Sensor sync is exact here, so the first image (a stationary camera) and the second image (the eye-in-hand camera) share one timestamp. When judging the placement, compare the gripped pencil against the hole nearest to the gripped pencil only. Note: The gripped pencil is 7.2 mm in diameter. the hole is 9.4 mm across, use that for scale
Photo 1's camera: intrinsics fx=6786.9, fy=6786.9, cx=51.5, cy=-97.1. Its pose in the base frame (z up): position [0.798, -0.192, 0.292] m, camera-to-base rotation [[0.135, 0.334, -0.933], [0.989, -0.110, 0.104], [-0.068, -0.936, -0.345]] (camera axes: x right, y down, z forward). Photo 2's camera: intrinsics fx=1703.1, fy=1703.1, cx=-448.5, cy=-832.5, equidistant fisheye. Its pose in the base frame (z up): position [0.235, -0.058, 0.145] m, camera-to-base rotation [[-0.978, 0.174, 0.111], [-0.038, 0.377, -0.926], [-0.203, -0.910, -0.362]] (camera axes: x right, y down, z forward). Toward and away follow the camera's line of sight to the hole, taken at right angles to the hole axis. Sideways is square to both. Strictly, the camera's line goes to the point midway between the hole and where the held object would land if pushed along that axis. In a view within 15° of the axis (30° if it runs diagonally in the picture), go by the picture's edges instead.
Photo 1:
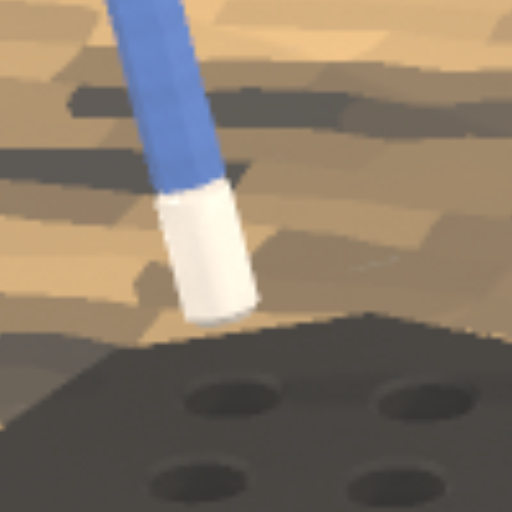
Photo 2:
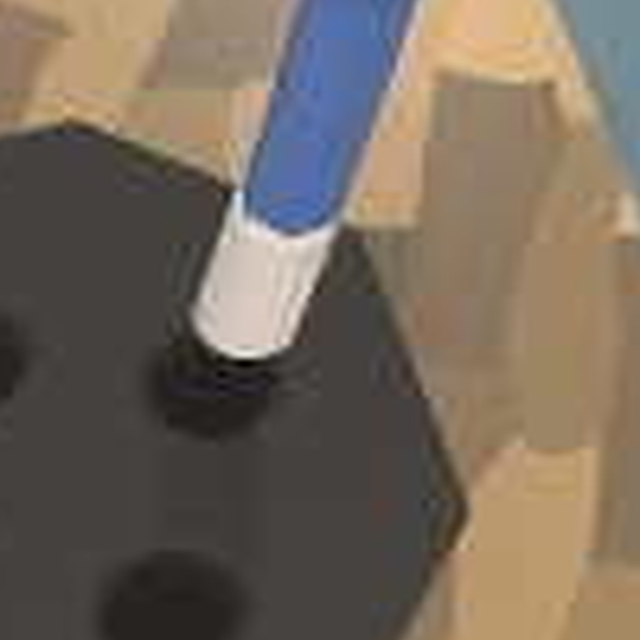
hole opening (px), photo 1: (232, 394)
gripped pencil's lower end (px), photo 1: (224, 318)
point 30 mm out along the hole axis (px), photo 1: (213, 101)
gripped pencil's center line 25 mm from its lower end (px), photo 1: (160, 67)
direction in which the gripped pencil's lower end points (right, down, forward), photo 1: [0.24, 0.95, 0.17]
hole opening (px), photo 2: (212, 377)
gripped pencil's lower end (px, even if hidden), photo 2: (241, 327)
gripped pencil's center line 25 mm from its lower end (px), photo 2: (334, 72)
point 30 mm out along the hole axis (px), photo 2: (247, 161)
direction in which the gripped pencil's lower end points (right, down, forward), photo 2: [0.00, 0.97, 0.23]
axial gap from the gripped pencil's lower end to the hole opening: 7.2 mm
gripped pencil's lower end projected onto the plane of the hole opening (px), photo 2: (233, 372)
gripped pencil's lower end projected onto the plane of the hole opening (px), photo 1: (228, 387)
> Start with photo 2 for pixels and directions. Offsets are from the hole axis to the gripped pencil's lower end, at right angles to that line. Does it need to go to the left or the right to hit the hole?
left
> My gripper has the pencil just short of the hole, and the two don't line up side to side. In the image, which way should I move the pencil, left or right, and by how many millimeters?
Left, 1.4 mm
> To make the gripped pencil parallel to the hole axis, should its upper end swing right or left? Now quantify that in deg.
left, 7°
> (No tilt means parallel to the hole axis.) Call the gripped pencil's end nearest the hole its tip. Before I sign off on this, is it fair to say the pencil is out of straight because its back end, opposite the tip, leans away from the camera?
Yes
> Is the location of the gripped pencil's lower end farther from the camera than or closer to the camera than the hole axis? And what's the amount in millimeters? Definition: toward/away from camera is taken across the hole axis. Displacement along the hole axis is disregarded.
farther, 0.6 mm
